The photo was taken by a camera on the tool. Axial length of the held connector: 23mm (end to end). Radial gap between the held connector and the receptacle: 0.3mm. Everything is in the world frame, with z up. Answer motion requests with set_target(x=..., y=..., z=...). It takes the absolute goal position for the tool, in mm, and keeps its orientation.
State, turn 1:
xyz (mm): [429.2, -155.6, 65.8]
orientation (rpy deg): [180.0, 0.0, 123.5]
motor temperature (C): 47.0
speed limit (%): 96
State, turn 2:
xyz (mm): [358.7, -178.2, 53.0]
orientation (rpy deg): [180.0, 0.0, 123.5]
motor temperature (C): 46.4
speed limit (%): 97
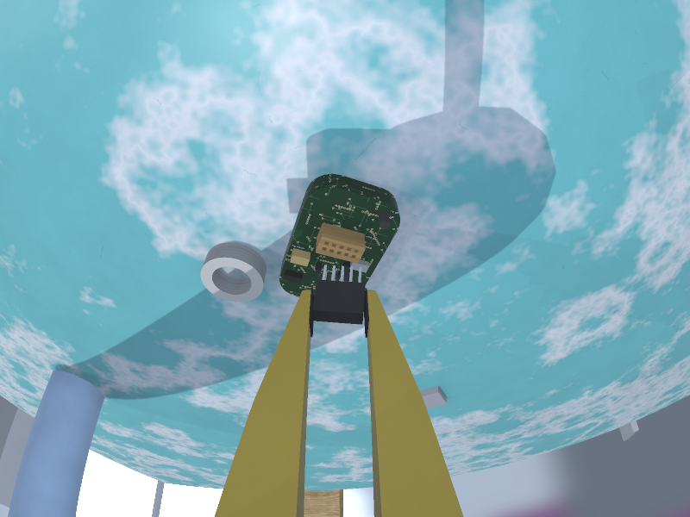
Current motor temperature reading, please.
46.4 C

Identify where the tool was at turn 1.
[429.2, -155.6, 65.8]
